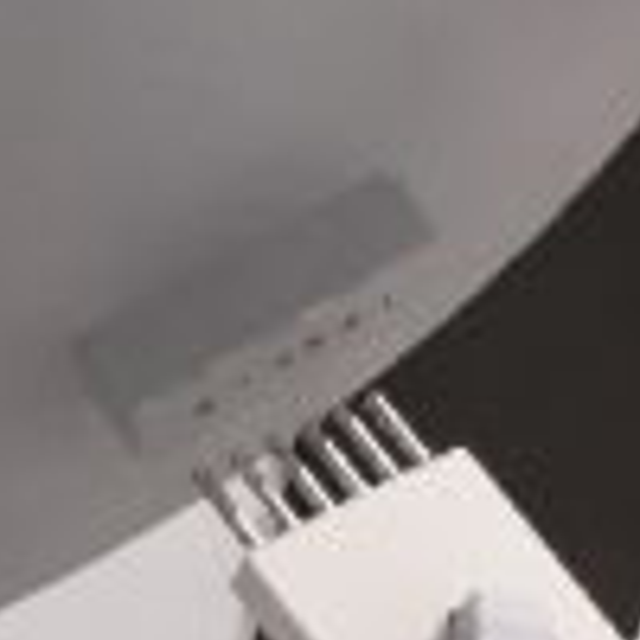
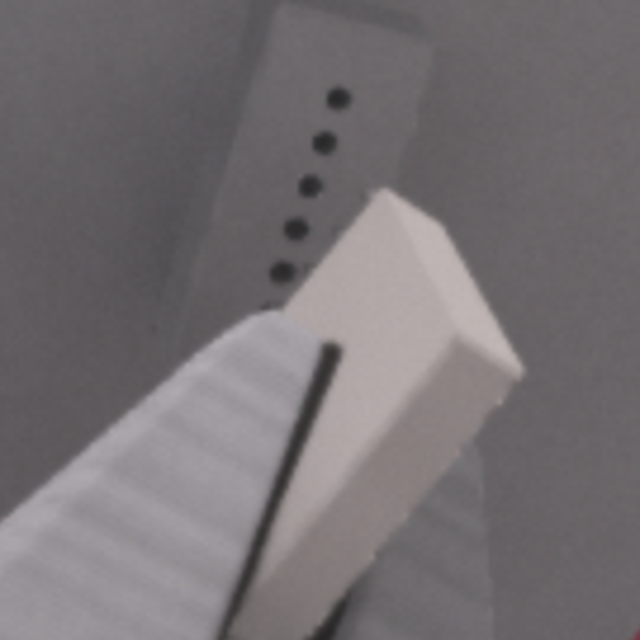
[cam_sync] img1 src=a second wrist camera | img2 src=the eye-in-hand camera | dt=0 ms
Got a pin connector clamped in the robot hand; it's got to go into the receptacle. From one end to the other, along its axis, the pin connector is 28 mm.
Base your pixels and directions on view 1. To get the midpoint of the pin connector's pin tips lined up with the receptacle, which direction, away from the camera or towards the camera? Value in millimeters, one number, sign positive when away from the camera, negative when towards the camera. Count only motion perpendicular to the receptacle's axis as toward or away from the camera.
1
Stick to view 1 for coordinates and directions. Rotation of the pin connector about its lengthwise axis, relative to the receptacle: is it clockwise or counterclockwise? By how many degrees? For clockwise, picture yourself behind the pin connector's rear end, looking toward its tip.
21° clockwise
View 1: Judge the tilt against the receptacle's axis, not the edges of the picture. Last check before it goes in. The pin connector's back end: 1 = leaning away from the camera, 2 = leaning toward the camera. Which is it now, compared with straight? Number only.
2
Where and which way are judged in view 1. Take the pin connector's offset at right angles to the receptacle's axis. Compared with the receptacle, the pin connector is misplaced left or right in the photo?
Left
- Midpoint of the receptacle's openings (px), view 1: (297, 354)
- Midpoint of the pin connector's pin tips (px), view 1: (288, 431)
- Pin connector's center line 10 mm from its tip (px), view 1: (389, 560)
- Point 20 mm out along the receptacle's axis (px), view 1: (495, 612)
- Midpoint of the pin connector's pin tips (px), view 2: (295, 290)
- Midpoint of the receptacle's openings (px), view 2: (304, 209)
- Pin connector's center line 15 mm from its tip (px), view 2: (332, 392)
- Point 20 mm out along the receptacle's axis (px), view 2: (371, 343)
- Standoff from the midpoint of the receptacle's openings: 4 mm
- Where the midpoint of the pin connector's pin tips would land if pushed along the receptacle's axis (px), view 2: (283, 264)
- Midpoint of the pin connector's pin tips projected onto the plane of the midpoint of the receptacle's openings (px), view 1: (249, 381)
